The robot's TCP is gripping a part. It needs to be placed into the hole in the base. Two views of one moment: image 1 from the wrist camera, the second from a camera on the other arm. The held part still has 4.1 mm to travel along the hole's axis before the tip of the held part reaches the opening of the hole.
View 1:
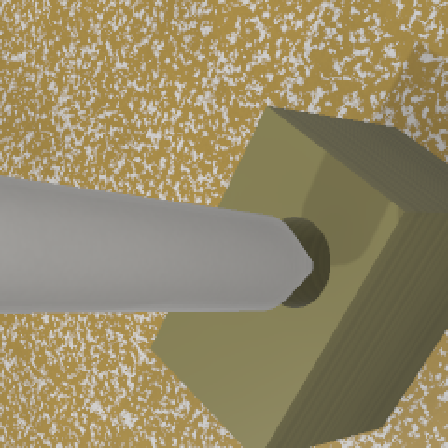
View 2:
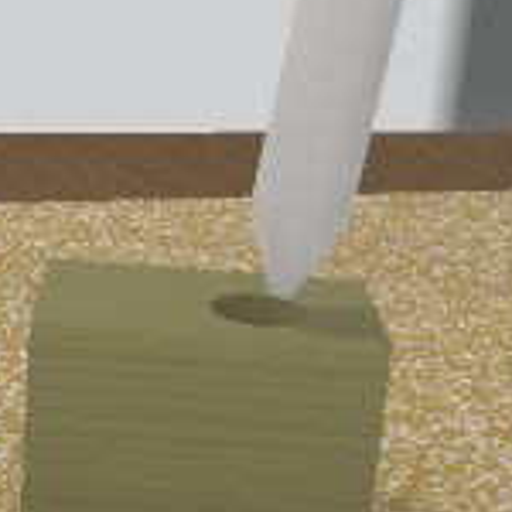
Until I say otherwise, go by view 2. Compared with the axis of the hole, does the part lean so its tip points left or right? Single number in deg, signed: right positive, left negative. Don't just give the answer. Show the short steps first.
Tip at (280, 293)
30 mm back along its center line: (326, 97)
If it were straight, that would be at (301, 91)
The difference has a component of 26.0 px right
At about 7.17 px/mm, that's 26.0 / 7.17 = 3.6 mm
Its tail end leans asin(3.6 / 30) = 7° that way, so its tip points left
So: -7

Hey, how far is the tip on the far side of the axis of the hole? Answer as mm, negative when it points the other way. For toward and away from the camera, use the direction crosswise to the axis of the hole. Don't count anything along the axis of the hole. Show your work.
View 2: tip at (280, 293), hole at (259, 309)
View 1: tip at (303, 265), hole at (293, 262)
Let g be the gap along the axis, d the offset away from view 2's camera, and s the offset to the right in view 2
s ≈ 2.9 mm
In view 2 it looks 2.6 mm out along the axis: 0.95 g + 0.31 d = 2.6
In view 1 it looks 0.6 mm across the axis (down is positive): -0.66 d - 0.75 s = 0.6
Solving: g = 4.1 mm, d = -4.2 mm
So: -4.2

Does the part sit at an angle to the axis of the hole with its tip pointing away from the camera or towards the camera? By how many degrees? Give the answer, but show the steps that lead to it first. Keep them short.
If it were straight, the part would be seen about 73° from end-on
It's seen about 70° from end-on
Its tail end leans 73 - 70 = 3° towards the camera, so its tip points away from the camera
So: 3° away
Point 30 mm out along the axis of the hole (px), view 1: (164, 266)
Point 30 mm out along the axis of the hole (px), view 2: (278, 113)
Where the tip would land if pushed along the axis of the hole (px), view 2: (277, 320)
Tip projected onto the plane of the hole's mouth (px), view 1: (318, 265)
